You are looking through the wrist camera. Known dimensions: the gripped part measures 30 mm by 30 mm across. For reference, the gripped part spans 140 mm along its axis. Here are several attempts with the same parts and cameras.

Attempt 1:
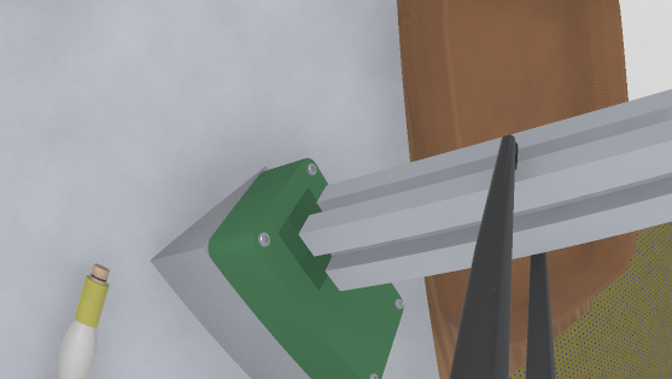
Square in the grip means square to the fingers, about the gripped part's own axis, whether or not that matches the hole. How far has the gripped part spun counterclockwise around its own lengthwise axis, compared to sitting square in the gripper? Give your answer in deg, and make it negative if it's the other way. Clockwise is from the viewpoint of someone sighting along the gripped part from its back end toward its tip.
0

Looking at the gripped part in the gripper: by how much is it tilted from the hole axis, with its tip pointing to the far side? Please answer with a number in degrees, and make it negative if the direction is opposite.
0

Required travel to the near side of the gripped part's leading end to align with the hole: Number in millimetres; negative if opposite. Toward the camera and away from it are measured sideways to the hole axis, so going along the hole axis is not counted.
-2

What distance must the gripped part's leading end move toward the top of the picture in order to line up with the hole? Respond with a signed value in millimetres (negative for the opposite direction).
1

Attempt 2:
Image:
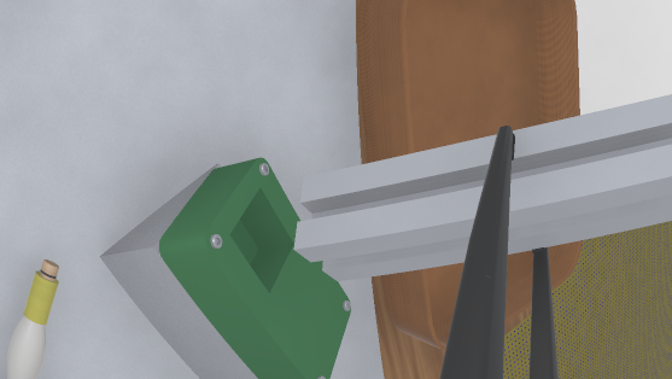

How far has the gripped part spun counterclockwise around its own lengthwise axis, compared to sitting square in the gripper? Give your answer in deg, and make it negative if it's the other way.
24

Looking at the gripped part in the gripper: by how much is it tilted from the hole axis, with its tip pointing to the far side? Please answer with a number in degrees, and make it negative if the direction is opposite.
0

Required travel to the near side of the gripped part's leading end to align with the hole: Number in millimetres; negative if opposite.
0

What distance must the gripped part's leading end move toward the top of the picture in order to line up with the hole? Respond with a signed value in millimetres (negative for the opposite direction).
0

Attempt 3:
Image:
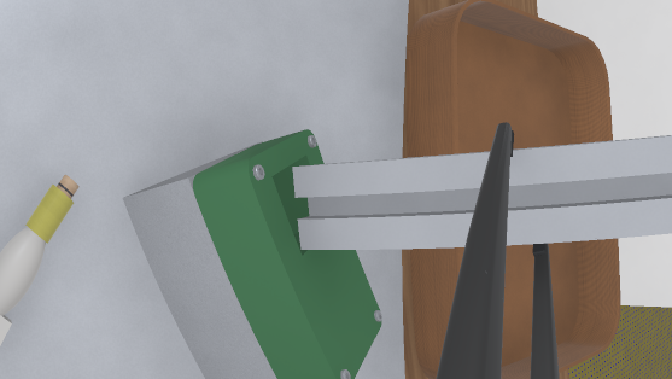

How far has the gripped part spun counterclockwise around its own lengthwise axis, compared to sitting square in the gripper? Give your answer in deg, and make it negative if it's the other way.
-32

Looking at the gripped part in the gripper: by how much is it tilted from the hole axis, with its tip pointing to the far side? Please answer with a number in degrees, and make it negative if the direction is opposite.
4

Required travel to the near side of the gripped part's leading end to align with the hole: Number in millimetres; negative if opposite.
4

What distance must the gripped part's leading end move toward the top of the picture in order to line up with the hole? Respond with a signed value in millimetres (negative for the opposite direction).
2

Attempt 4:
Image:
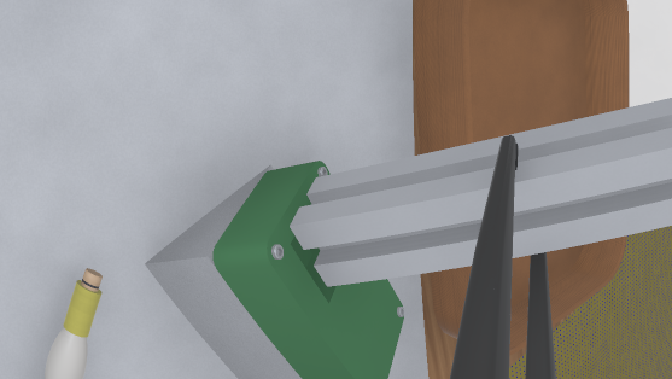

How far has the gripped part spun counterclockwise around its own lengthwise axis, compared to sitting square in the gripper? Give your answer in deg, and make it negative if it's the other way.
0

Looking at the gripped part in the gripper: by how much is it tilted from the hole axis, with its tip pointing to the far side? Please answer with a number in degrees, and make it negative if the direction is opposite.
-2

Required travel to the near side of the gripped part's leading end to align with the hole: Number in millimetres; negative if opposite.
-1

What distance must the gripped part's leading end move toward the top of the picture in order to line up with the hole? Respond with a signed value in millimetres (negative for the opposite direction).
-6

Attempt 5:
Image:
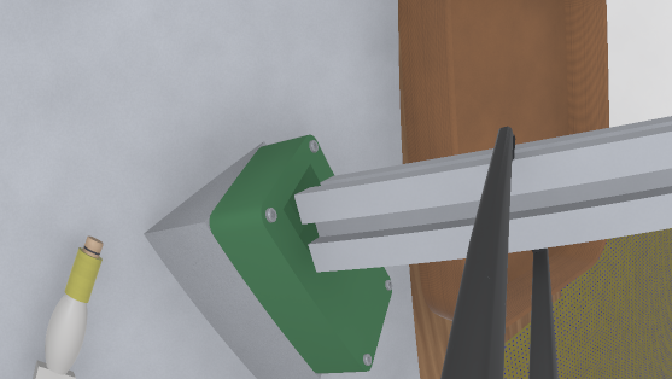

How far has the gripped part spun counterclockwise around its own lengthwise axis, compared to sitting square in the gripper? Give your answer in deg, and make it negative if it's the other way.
-22

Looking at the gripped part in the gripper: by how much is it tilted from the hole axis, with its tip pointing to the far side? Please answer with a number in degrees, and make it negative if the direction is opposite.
3

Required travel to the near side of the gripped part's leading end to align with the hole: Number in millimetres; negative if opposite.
-5

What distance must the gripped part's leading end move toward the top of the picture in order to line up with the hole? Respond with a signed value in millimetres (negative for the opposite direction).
3

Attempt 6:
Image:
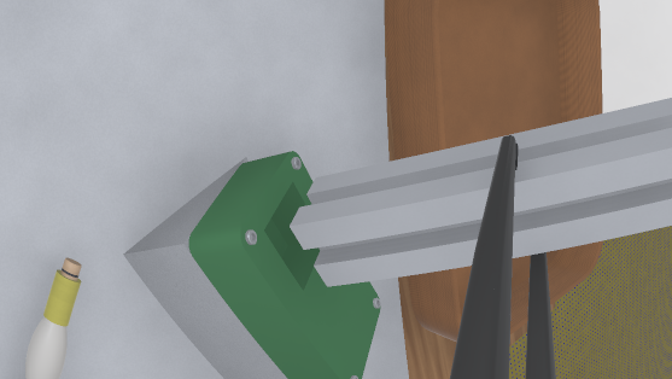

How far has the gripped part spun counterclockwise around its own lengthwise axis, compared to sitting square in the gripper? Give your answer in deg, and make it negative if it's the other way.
0

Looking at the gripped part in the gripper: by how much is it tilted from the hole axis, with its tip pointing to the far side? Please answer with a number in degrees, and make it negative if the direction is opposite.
0

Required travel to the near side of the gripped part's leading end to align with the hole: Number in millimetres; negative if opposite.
0

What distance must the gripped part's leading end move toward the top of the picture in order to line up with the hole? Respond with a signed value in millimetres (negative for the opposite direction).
0
